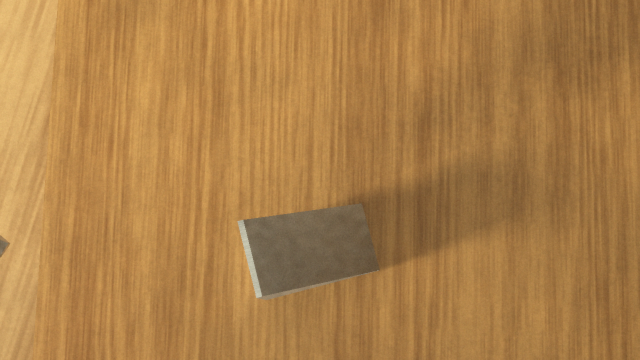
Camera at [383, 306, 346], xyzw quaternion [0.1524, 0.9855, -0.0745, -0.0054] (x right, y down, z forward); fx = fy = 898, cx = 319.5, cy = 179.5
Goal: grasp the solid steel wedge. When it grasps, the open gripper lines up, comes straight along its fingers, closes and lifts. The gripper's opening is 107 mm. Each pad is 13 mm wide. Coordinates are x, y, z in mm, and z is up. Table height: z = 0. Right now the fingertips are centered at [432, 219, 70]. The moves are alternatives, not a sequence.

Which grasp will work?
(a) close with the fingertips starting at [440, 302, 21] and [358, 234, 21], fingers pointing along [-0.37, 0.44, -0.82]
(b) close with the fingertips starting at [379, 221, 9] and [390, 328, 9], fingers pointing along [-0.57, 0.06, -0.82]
(b)

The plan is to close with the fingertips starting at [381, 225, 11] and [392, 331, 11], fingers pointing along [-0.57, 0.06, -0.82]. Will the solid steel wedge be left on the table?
No.

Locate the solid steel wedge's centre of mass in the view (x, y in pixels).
[296, 253]
